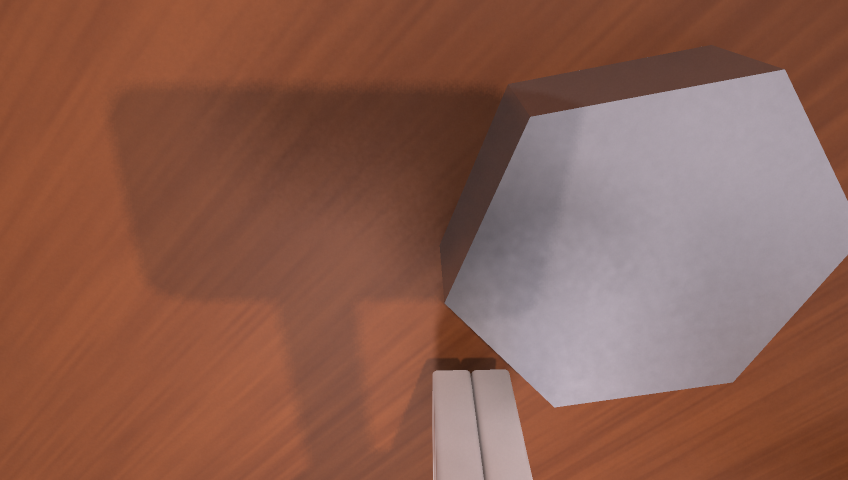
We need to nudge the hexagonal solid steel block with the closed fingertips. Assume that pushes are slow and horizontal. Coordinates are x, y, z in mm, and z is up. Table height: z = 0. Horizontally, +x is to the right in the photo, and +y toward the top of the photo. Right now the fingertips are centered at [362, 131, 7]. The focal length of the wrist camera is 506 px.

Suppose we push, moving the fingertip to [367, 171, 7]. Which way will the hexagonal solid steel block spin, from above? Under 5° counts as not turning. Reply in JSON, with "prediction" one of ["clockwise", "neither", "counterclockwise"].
{"prediction": "clockwise"}
